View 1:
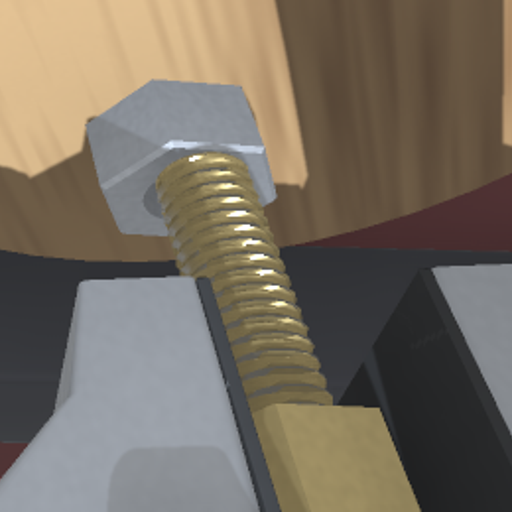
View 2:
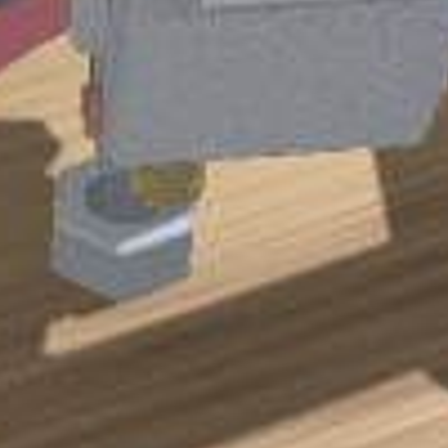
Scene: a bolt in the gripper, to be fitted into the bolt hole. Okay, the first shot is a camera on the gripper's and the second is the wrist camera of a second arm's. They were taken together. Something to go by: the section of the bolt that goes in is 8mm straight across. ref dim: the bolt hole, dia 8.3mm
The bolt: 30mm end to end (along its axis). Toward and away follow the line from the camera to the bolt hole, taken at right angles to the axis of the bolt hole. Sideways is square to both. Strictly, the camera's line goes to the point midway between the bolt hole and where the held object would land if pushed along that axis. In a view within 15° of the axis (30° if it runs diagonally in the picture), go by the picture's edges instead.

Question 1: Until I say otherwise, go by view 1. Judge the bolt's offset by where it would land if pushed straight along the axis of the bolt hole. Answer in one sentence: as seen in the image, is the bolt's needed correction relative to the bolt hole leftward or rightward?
Its needed correction is leftward.
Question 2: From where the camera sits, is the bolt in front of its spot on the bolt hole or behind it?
in front
